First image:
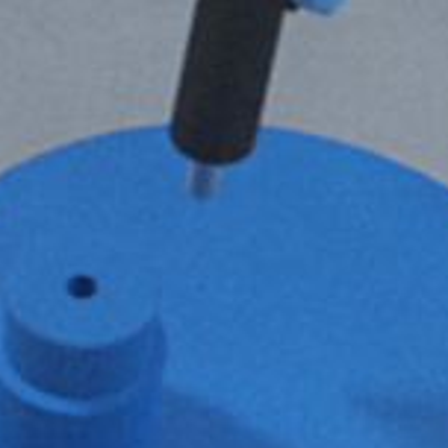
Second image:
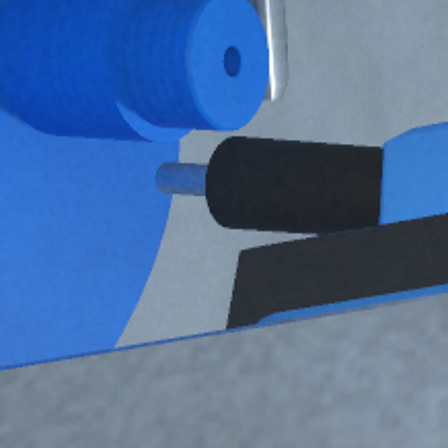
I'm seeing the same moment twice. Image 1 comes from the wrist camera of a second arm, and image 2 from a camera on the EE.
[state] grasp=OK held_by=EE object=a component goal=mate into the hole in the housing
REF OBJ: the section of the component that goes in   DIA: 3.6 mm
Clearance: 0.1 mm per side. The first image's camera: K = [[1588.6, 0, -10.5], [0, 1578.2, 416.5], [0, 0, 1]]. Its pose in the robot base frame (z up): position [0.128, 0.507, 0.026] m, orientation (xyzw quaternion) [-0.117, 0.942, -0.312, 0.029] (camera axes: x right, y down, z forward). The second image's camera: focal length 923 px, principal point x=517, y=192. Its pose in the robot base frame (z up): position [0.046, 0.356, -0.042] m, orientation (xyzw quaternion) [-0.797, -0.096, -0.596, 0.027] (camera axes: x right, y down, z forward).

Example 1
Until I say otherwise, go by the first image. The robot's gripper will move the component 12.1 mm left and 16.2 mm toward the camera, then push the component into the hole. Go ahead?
Yes. It's already straight, so go ahead.
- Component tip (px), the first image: x=200, y=190
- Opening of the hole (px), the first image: x=81, y=285
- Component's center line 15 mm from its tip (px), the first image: x=220, y=96
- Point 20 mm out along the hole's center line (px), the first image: x=94, y=160
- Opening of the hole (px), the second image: x=233, y=61
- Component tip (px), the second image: x=165, y=177
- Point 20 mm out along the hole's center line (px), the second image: x=375, y=66
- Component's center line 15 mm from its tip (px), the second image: x=280, y=185
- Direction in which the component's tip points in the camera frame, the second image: [-0.95, -0.07, 0.31]
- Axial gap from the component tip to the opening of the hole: 1.5 mm
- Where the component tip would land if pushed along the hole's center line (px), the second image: x=154, y=176
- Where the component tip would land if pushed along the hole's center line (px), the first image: x=198, y=199
